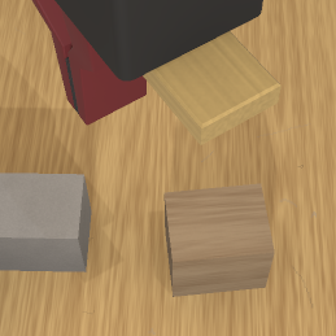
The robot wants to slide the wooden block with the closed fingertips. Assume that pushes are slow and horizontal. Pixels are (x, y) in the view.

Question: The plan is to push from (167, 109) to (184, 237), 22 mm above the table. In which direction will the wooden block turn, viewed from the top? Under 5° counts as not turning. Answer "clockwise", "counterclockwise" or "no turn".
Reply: counterclockwise
